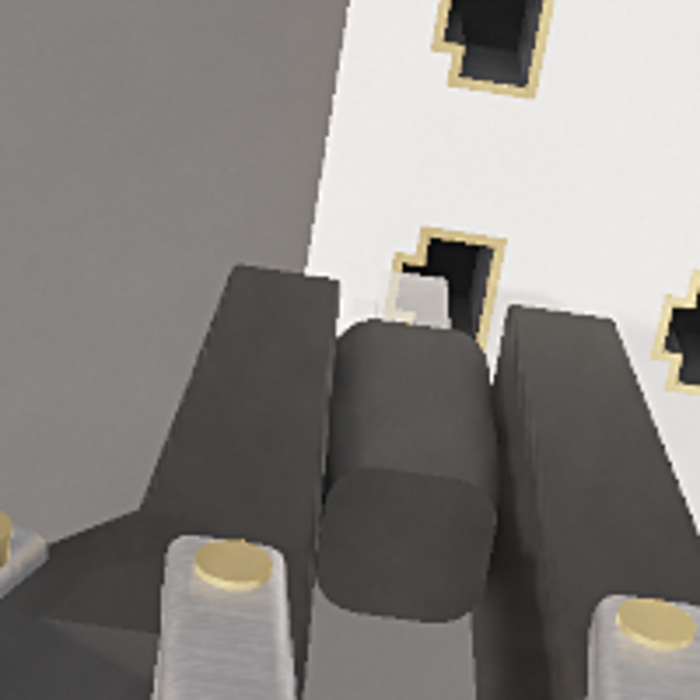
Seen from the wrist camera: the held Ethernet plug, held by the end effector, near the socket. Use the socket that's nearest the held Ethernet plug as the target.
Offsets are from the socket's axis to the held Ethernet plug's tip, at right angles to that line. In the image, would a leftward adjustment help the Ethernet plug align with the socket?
No

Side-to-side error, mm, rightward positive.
-5 mm
